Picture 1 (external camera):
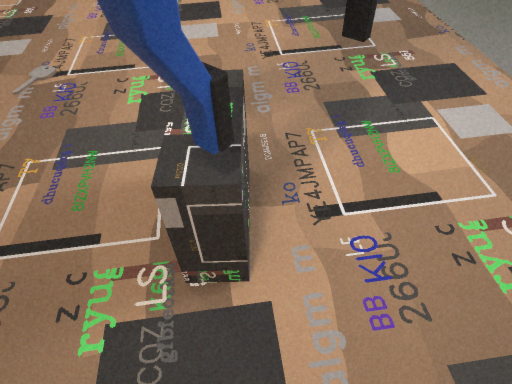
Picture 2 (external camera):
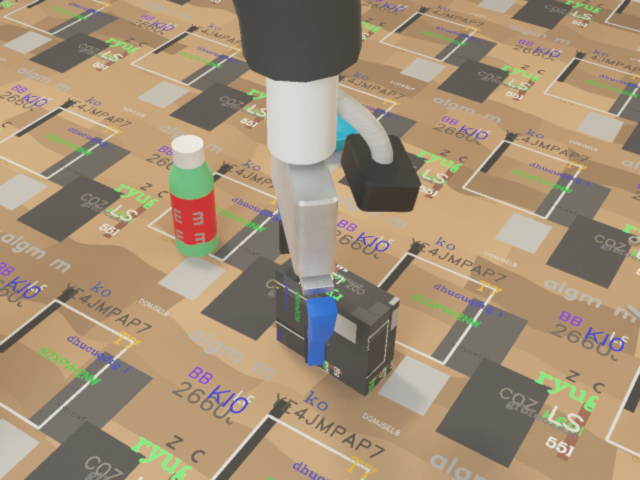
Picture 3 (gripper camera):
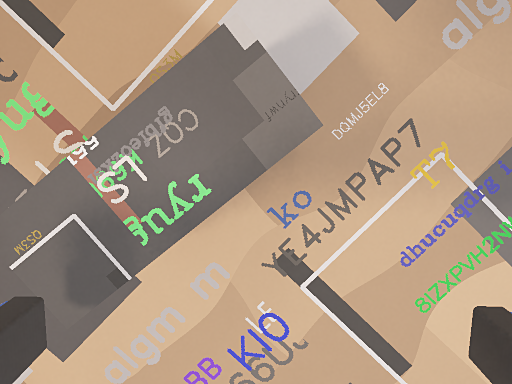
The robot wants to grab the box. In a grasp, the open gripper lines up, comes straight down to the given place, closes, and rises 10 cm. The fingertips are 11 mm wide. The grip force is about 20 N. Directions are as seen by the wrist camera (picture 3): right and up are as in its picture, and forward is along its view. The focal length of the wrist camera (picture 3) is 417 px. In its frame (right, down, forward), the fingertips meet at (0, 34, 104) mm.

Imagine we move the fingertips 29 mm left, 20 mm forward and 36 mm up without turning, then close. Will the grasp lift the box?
Yes.

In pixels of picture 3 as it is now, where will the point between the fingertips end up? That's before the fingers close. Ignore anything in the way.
(161, 185)

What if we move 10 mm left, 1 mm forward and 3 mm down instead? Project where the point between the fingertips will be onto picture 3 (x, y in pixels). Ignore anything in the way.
(218, 338)

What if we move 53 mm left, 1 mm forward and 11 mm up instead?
(45, 283)

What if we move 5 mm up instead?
(257, 308)

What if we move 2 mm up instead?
(257, 318)

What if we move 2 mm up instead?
(257, 320)

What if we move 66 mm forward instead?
(256, 275)

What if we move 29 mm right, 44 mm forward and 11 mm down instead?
(338, 317)

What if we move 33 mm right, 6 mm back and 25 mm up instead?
(396, 230)
